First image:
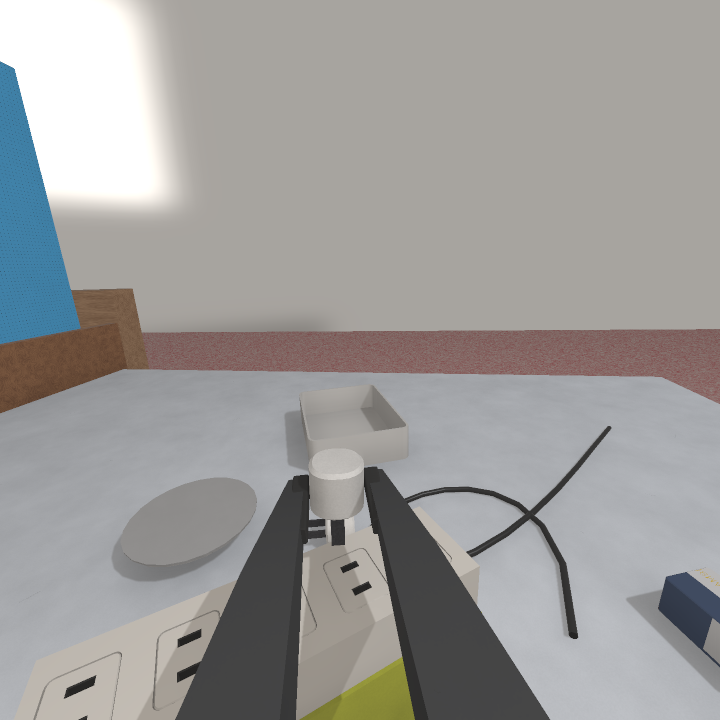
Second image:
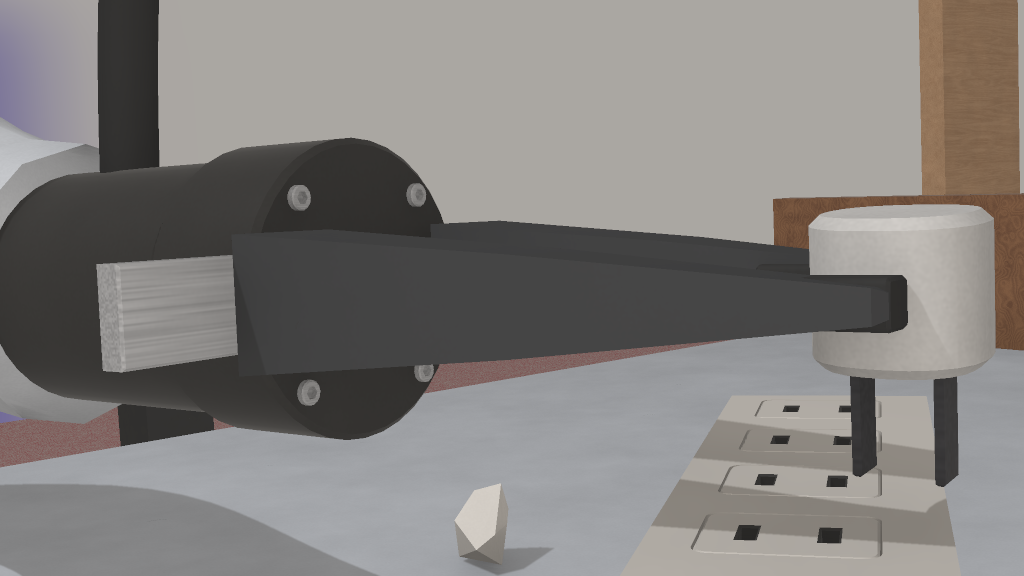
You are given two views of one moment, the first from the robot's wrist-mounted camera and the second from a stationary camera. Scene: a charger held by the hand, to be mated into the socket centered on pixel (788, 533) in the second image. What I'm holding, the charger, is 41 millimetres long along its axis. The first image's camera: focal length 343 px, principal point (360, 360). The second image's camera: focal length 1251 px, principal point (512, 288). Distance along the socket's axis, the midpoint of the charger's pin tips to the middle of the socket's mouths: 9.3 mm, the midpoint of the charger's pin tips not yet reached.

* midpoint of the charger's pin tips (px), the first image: (337, 534)
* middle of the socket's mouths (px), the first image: (355, 577)
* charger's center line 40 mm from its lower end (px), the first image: (336, 461)
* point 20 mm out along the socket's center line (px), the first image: (353, 540)
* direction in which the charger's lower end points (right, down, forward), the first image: [0.00, 0.97, 0.25]
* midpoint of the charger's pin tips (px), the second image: (905, 476)
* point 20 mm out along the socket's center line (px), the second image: (784, 408)
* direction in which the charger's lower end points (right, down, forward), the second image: [0.06, 0.99, 0.13]
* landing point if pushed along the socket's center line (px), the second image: (906, 536)
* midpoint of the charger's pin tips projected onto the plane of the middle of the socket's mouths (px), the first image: (338, 550)
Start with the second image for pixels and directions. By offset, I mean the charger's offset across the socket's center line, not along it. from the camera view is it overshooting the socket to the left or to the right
to the right
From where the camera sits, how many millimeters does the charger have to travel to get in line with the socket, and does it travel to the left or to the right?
17.7 mm, to the left
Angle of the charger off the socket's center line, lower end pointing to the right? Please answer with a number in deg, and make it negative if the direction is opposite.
0
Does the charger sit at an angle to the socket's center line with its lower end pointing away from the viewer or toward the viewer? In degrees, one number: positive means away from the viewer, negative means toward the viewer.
2
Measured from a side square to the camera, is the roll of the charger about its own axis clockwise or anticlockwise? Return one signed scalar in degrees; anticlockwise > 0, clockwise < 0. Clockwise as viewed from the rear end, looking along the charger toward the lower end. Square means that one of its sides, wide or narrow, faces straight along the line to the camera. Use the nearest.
-20
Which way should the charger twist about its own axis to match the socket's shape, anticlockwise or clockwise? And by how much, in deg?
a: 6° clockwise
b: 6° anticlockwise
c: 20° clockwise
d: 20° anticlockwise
d
